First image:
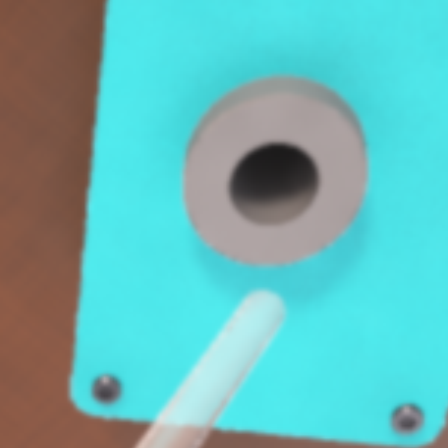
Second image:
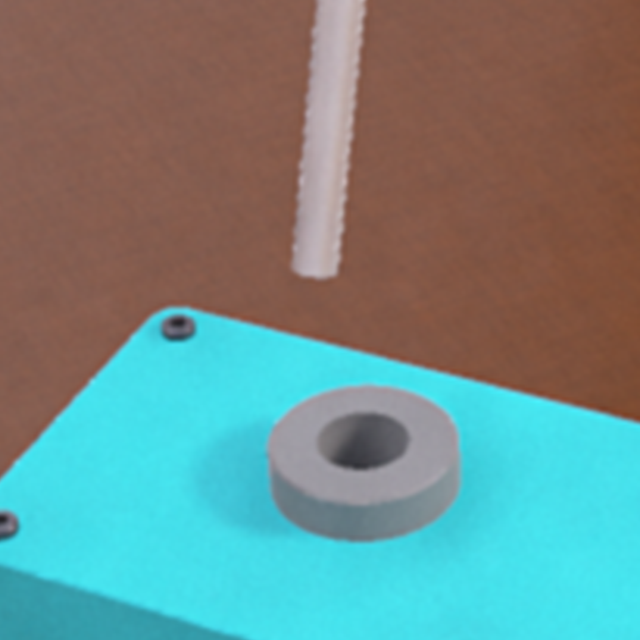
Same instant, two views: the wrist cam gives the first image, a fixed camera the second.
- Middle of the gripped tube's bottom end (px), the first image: (263, 311)
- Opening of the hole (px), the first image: (273, 185)
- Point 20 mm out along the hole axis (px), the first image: (274, 255)
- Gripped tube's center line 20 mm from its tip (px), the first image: (209, 388)
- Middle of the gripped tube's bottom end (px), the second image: (314, 269)
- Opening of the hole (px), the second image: (363, 440)
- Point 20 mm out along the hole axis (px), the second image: (355, 308)
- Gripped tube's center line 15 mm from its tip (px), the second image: (326, 148)
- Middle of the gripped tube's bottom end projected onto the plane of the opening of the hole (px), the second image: (325, 429)
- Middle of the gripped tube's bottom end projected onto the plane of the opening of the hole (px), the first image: (264, 222)
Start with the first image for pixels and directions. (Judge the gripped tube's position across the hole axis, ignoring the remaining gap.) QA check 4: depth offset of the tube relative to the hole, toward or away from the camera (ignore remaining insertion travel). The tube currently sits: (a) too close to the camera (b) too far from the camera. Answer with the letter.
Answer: b
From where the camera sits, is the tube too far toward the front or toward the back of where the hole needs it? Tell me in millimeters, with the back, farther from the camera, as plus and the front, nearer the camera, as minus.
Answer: +5.3 mm
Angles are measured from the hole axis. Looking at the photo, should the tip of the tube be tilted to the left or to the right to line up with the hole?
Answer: To the left.
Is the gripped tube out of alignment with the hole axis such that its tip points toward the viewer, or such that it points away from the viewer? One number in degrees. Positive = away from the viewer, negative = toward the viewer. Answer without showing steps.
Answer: +4
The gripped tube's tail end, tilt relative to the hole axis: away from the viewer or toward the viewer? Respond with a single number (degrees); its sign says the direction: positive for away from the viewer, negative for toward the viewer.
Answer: -4
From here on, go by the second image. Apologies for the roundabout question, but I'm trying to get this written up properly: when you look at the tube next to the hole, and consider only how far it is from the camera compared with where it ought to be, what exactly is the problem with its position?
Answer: It's too far from the camera
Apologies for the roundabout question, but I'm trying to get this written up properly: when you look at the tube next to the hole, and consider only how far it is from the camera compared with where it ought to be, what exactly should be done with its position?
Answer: Move it closer to the camera
